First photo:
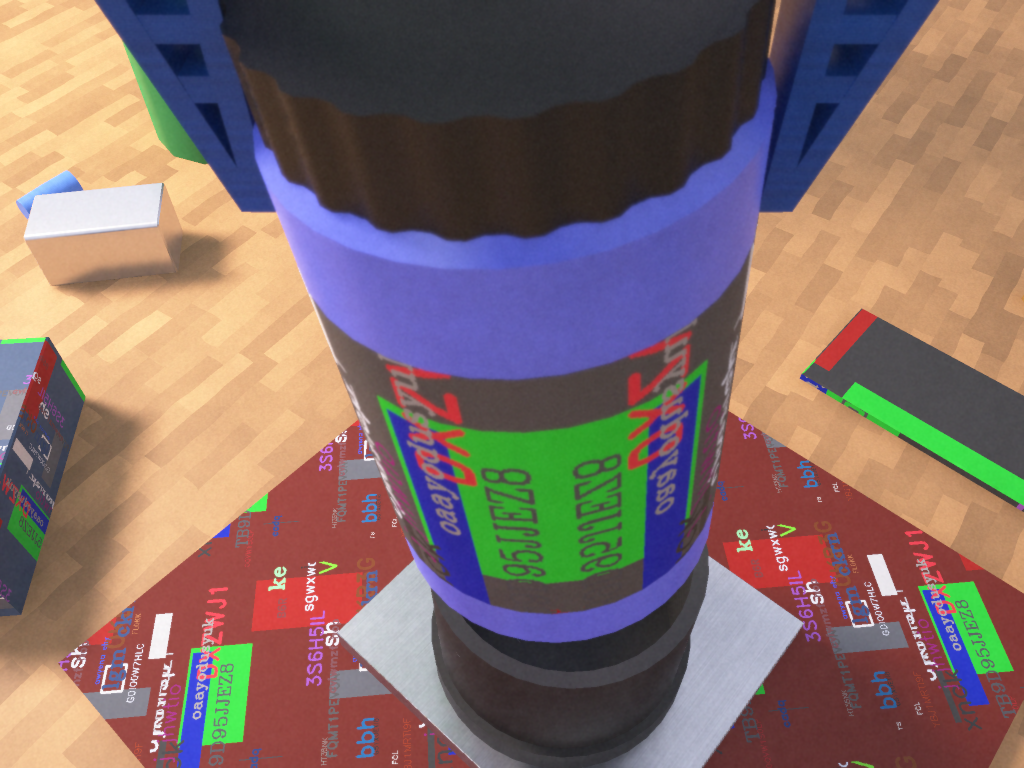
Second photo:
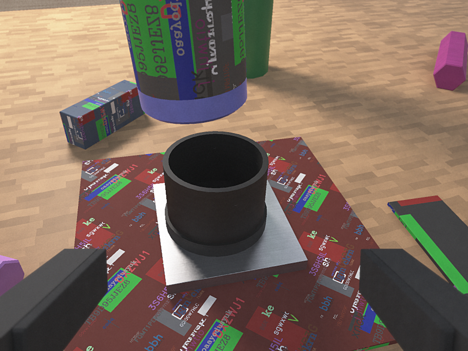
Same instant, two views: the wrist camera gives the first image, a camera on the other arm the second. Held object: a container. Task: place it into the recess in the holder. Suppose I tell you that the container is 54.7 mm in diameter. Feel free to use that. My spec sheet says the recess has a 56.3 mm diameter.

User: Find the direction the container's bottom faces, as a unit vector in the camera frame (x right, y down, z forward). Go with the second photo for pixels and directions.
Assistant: [0.06, 0.82, 0.57]
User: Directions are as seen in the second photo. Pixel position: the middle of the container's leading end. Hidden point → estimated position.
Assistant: (194, 101)
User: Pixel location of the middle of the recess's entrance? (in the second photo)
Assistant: (215, 158)
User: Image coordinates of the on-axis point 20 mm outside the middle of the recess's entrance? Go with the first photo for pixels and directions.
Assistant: (571, 502)
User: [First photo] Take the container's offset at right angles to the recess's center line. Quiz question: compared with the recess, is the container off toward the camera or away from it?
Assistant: Toward it
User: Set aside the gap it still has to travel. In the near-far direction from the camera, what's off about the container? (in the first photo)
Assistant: It's too near the camera.
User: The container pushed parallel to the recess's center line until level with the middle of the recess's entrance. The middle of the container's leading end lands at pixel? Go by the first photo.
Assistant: (549, 599)
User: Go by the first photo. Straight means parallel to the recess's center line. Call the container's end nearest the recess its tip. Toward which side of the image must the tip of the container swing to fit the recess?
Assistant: Left
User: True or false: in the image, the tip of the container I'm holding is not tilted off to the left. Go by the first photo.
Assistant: True
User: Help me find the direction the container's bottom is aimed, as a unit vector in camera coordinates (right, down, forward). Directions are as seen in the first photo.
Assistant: [0.09, 0.62, 0.78]
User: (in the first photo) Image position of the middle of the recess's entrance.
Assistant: (567, 548)
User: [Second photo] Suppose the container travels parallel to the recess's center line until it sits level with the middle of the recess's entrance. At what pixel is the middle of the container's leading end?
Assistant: (197, 165)
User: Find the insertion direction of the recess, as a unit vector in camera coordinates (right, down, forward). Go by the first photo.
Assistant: [0.00, 0.63, 0.78]
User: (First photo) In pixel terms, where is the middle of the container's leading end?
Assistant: (556, 500)
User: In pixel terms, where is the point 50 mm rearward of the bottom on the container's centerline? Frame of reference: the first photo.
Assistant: (534, 309)
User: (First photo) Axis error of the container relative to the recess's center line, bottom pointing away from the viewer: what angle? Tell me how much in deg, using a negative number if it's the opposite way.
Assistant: 1
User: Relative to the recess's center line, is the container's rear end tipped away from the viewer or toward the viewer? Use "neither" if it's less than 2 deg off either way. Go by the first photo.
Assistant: neither
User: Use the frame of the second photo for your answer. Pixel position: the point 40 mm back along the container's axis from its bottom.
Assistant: (185, 21)
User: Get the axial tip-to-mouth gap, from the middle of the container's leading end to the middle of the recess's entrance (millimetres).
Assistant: 41 mm
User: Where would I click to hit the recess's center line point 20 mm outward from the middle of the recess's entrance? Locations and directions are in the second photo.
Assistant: (215, 129)
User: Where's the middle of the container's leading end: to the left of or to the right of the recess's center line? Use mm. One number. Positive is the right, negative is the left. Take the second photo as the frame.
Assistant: -11
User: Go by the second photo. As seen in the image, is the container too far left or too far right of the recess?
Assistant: Too far left
